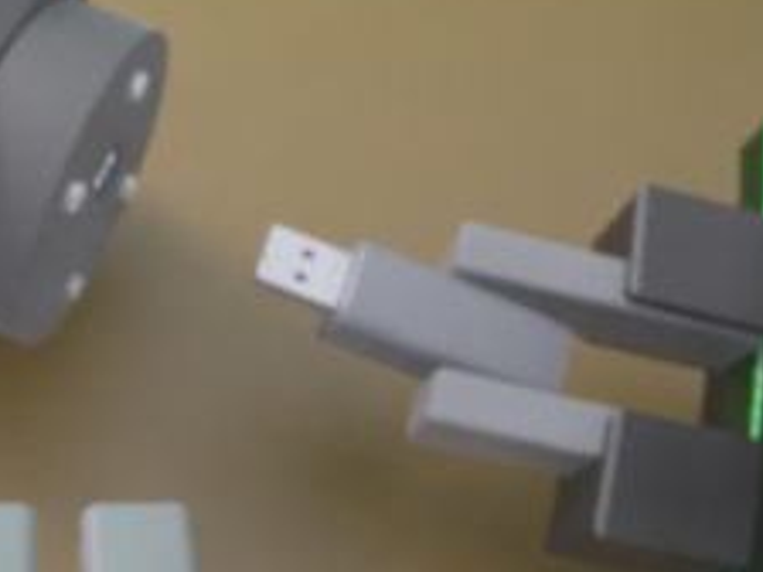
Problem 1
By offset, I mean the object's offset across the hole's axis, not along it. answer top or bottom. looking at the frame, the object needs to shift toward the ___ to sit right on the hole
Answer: top

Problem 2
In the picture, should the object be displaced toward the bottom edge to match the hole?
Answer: No

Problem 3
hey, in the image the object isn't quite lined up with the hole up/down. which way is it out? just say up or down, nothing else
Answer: down

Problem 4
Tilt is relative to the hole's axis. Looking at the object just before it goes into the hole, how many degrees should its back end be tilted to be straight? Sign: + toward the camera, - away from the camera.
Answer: +8°
